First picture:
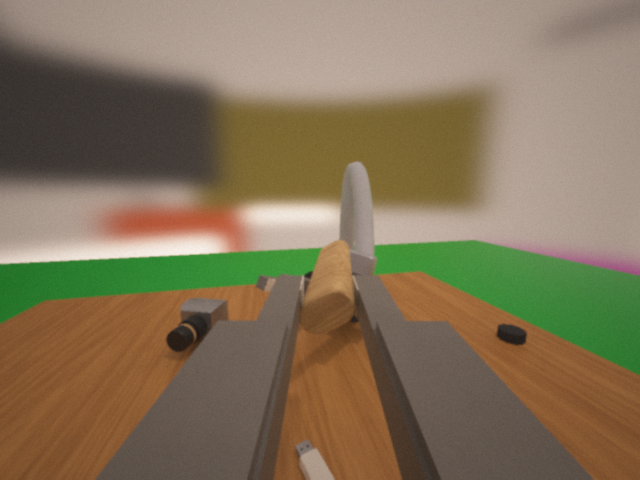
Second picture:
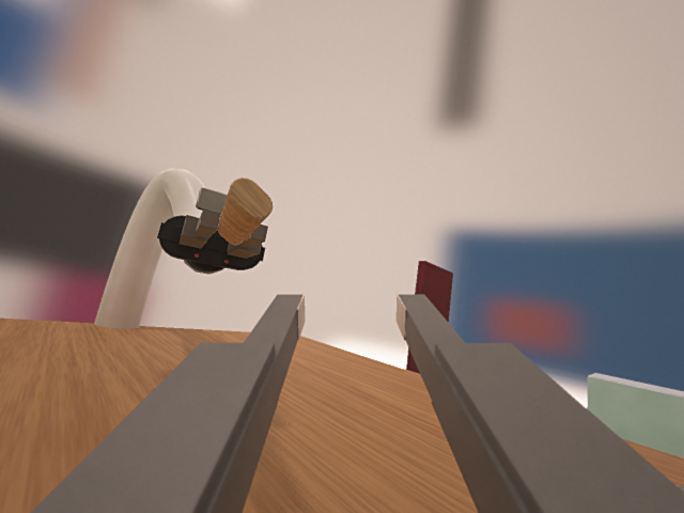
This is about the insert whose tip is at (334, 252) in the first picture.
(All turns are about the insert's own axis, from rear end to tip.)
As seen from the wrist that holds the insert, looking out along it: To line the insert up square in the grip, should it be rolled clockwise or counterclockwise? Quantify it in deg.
31° clockwise
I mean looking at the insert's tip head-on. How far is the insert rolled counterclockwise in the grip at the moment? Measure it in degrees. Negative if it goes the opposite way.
-31
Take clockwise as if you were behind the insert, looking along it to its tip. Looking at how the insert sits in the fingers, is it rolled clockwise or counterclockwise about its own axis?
Counterclockwise
